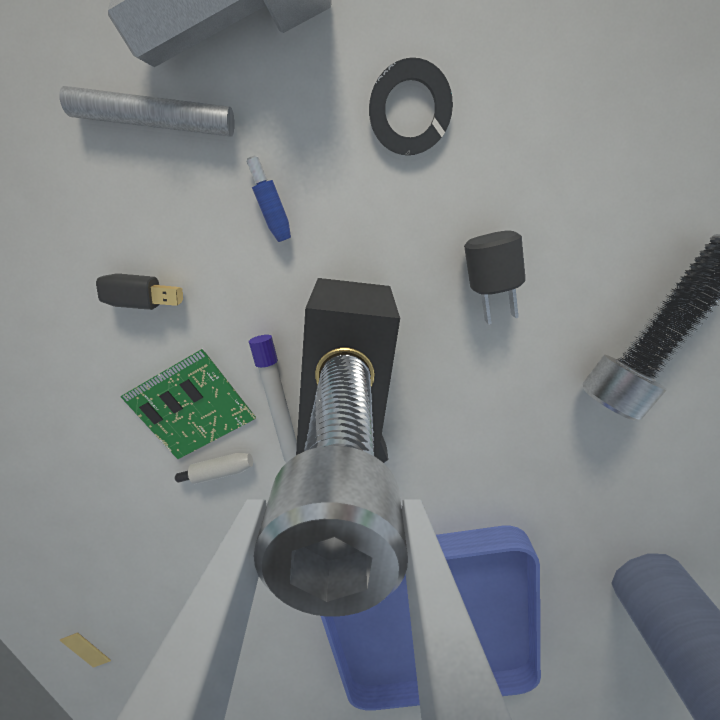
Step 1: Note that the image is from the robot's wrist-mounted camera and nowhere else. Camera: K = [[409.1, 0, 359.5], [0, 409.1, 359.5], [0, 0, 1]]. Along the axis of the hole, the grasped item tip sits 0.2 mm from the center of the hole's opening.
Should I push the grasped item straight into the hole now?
Yes. It's lined up and straight, so guide it straight in.
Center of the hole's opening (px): (344, 376)
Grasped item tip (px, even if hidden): (345, 376)
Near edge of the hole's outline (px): (346, 352)
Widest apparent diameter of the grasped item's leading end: 46 px
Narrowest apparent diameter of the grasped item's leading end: 41 px
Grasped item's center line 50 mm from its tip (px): (339, 454)
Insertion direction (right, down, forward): [-0.01, -0.40, 0.92]
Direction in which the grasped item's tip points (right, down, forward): [0.00, -0.40, 0.92]
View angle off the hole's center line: 26 deg
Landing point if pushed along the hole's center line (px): (345, 376)
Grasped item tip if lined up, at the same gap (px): (344, 376)
